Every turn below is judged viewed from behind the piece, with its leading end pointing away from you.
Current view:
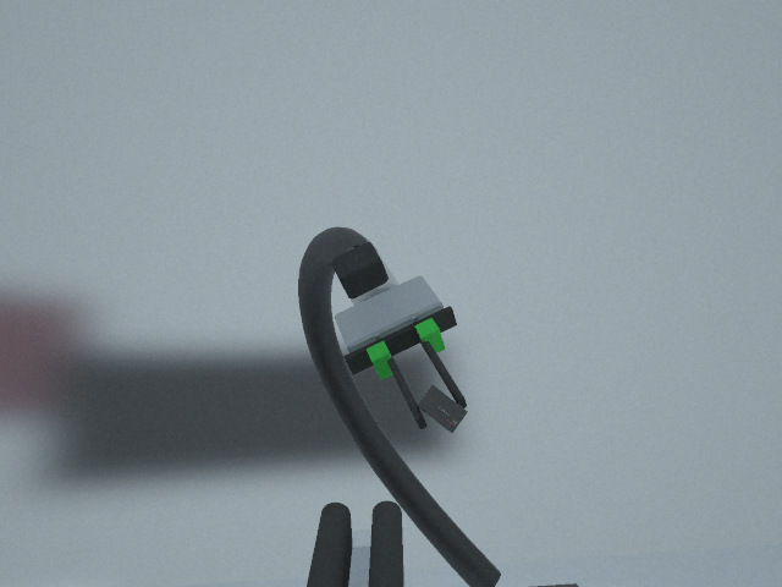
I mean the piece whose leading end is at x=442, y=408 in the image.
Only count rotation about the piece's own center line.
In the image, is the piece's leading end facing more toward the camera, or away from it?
Toward

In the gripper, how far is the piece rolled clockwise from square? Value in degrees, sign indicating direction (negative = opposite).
27

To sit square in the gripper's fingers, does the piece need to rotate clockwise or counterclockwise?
Counterclockwise
